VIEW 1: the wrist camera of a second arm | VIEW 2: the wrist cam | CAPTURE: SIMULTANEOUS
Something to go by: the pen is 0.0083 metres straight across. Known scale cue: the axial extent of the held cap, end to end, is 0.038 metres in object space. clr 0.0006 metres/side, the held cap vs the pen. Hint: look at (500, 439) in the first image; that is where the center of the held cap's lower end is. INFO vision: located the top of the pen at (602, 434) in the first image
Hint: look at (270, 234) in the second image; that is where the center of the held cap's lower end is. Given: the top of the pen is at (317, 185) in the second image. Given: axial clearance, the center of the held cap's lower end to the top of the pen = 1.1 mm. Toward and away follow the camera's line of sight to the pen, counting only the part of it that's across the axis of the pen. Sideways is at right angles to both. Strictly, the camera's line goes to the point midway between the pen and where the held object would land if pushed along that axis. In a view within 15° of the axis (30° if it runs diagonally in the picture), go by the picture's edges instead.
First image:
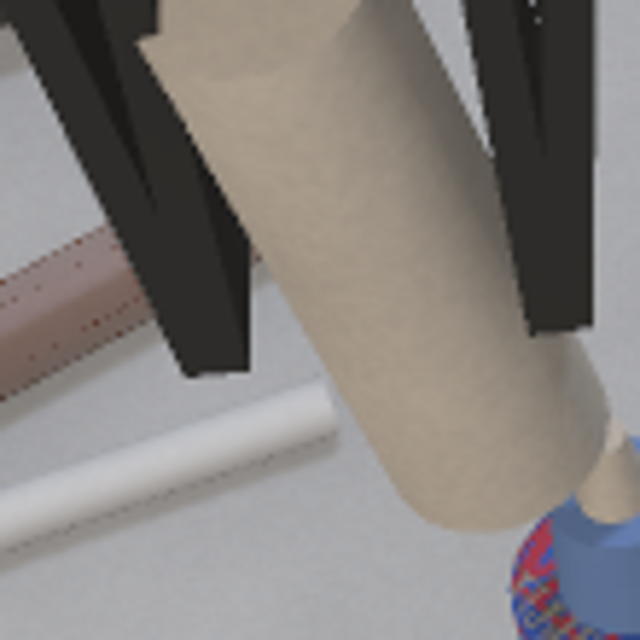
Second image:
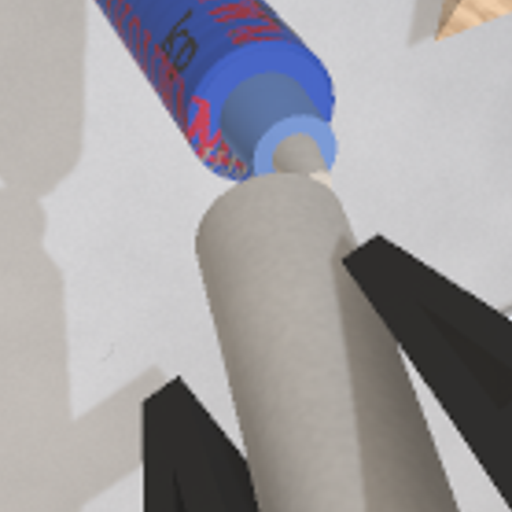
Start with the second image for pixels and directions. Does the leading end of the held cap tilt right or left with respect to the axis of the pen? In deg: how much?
10° right
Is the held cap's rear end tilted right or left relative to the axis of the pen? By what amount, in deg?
10° left
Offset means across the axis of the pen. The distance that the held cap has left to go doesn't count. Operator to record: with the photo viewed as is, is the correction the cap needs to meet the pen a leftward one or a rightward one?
Rightward
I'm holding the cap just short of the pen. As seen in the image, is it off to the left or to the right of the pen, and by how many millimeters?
To the left, 5.4 mm
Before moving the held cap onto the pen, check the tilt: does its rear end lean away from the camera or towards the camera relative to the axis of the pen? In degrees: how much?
1° away
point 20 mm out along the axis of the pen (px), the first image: (551, 190)
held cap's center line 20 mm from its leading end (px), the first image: (376, 208)
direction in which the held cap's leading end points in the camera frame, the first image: [0.22, 0.43, 0.87]
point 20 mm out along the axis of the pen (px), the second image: (421, 324)
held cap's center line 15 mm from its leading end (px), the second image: (311, 360)
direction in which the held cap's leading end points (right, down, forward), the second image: [0.01, -0.57, 0.82]
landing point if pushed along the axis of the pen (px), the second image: (265, 227)
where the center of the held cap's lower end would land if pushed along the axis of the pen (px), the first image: (503, 451)
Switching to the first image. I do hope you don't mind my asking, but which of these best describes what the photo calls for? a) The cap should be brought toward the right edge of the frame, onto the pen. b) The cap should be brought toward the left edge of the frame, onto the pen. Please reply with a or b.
a
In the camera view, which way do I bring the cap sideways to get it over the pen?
To the right
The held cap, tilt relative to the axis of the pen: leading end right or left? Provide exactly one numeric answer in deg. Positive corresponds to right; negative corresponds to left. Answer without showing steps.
10
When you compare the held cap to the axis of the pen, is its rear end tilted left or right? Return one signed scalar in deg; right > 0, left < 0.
-10
